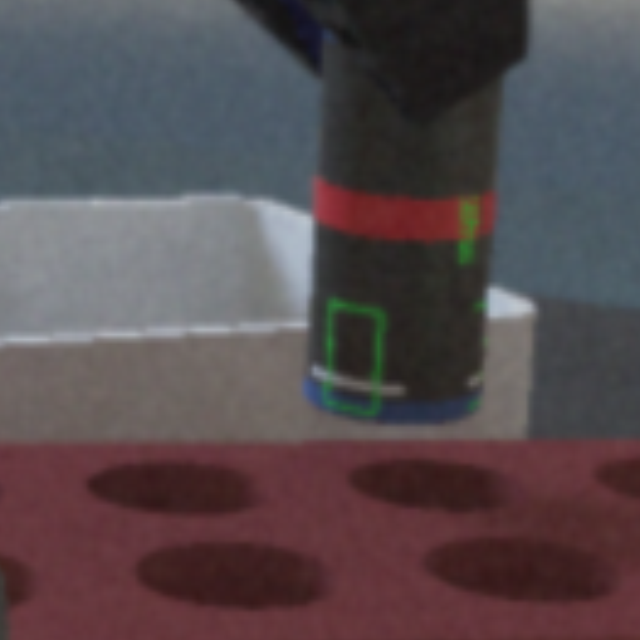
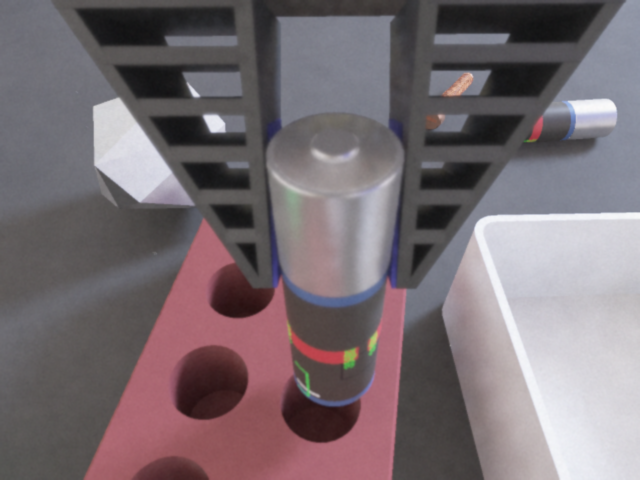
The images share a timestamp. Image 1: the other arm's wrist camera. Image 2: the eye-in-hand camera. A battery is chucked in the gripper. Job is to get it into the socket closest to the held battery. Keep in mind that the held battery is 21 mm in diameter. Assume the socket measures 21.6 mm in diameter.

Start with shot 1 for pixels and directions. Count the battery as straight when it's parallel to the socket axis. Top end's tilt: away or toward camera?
toward
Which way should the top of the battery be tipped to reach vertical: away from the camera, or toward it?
away
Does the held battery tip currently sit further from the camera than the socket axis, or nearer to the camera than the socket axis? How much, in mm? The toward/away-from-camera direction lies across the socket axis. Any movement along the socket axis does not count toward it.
0.4 mm further
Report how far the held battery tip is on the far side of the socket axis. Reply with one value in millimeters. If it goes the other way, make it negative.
+0.4
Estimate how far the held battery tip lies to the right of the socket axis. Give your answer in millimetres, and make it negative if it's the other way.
-6.0
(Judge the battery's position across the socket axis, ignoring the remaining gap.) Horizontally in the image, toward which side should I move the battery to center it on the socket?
The right.
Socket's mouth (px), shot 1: (437, 484)
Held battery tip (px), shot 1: (392, 400)
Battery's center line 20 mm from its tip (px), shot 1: (402, 234)
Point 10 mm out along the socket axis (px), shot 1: (443, 401)
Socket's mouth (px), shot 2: (320, 401)
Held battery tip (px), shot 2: (333, 367)
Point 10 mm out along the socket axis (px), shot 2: (321, 385)
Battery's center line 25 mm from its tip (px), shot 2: (334, 313)
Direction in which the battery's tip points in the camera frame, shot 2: [0.02, 0.67, 0.74]
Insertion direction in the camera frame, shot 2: [-0.03, 0.65, 0.76]
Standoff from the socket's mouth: 9.7 mm
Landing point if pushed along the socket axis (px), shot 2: (332, 383)
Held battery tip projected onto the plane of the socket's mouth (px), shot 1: (387, 480)
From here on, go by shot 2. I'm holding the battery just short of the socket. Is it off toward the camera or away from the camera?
It's off away from the camera.
